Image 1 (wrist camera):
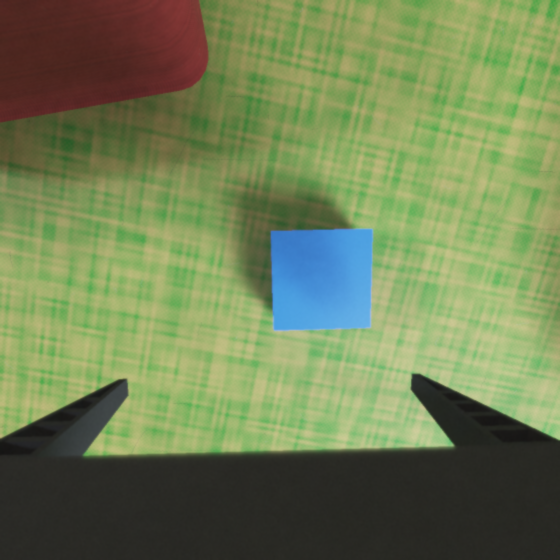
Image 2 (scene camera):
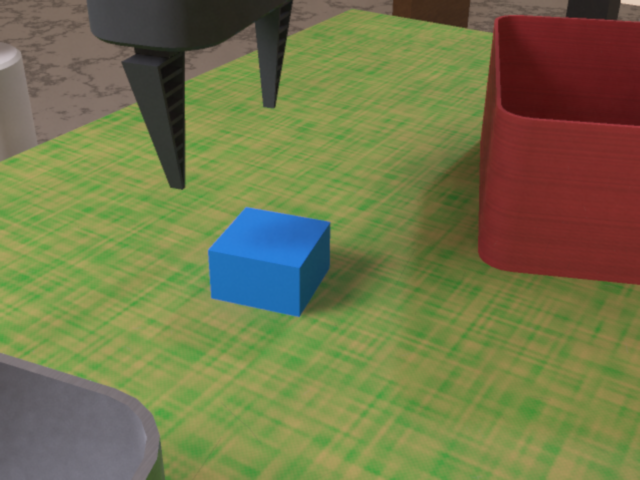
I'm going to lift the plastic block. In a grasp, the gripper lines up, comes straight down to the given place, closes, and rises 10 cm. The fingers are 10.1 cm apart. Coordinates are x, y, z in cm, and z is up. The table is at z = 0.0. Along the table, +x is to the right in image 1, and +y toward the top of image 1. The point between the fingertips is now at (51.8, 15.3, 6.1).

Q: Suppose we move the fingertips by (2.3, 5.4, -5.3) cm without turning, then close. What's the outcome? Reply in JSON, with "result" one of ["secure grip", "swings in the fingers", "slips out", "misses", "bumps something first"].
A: {"result": "secure grip"}

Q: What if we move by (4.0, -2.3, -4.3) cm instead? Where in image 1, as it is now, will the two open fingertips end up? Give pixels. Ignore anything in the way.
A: (251, 386) and (447, 382)

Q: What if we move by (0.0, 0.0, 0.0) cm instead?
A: (128, 386) and (411, 381)

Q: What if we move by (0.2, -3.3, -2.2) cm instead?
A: (160, 430) and (387, 425)

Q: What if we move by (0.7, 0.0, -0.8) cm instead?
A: (157, 376) and (421, 371)
